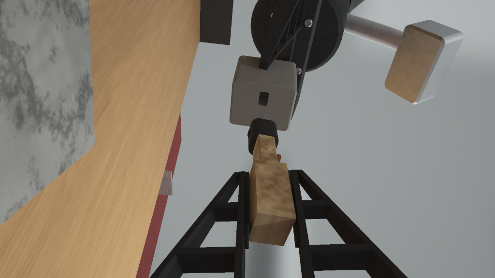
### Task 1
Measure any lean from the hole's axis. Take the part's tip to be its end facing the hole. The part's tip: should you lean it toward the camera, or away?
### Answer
toward
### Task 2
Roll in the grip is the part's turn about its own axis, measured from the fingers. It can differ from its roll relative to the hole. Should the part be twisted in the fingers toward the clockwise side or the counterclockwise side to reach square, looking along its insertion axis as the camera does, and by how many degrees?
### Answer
the counterclockwise side, 17 degrees
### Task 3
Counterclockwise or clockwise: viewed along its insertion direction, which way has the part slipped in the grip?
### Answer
It has slipped clockwise in the grip.
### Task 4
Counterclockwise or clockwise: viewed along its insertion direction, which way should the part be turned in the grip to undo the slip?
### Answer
It should be turned counterclockwise in the grip.
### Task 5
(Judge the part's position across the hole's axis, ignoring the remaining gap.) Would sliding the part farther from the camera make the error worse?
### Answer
No
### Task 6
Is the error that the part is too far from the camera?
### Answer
No
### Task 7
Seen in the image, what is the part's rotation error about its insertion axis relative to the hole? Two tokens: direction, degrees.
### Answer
clockwise 7
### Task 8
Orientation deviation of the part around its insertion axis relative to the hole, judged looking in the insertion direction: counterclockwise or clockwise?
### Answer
clockwise
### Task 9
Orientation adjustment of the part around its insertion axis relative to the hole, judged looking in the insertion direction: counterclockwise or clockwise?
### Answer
counterclockwise
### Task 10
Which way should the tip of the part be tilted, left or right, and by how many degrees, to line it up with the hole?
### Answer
Right, 6 degrees
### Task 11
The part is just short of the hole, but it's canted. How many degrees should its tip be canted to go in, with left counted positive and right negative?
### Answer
-6°
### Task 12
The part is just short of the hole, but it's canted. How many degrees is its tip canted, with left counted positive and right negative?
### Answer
+6°
